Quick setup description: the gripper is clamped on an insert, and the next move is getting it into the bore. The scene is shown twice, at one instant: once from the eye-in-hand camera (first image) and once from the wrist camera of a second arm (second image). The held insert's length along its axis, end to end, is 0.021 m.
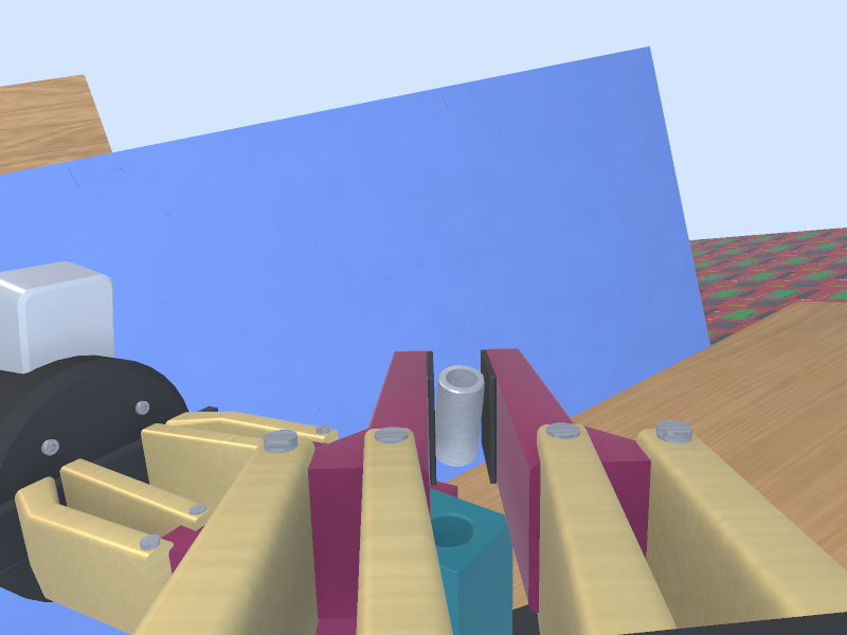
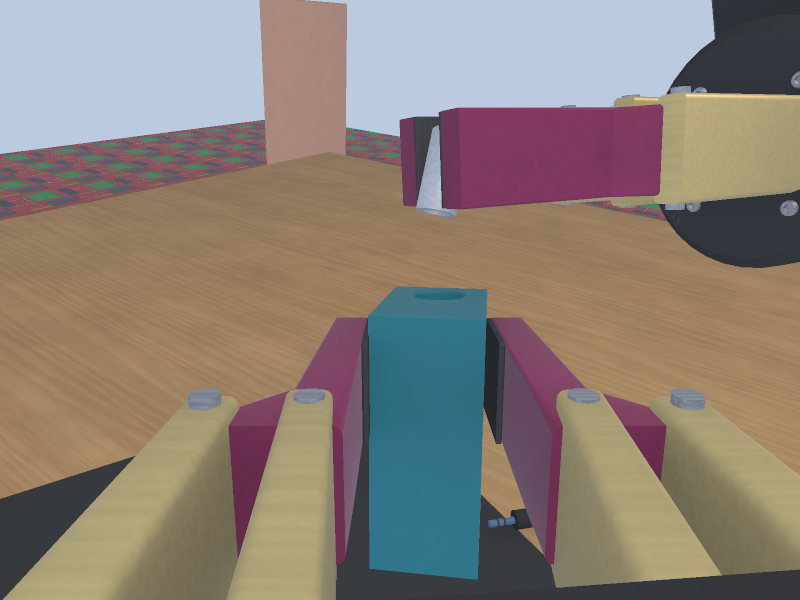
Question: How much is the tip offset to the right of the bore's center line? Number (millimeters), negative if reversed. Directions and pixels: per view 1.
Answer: 2.1
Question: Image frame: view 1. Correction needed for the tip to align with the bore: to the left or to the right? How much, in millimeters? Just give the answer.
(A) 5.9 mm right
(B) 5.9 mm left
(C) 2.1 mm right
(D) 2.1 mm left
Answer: D
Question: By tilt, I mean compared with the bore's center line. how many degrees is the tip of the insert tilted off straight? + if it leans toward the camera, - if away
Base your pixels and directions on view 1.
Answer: -15°
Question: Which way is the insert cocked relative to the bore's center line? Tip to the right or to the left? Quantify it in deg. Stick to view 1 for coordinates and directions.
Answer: Left, 5°
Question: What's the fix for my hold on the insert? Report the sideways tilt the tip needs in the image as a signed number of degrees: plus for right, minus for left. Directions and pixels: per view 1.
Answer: 5°
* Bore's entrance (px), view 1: (447, 528)
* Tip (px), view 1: (455, 450)
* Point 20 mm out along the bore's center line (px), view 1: (446, 452)
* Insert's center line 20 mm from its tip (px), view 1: (461, 380)
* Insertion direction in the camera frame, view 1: [0.03, 0.97, 0.25]
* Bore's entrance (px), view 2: (438, 294)
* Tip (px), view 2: (435, 212)
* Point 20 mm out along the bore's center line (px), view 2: (440, 214)
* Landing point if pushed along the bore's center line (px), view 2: (434, 293)
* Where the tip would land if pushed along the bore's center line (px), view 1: (456, 528)
